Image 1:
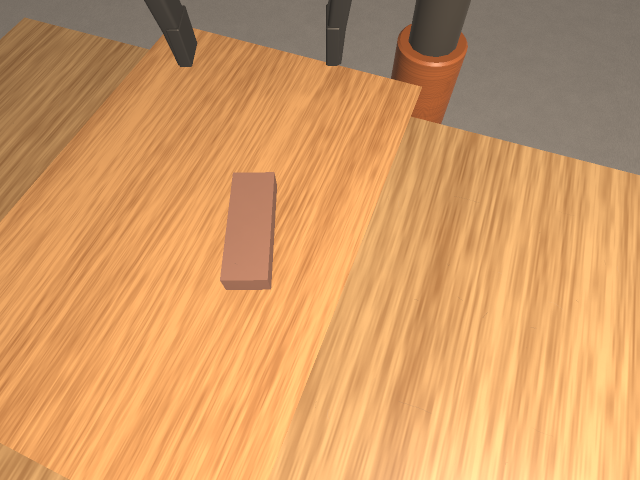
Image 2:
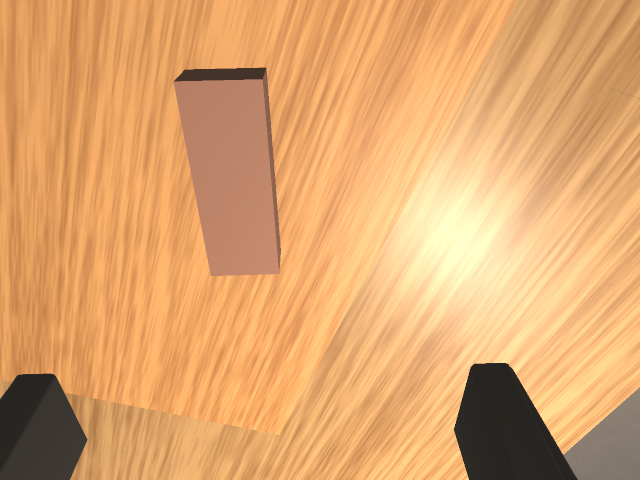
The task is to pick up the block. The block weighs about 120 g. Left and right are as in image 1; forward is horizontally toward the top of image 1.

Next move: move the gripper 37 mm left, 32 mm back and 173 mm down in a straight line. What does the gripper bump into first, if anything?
Nothing
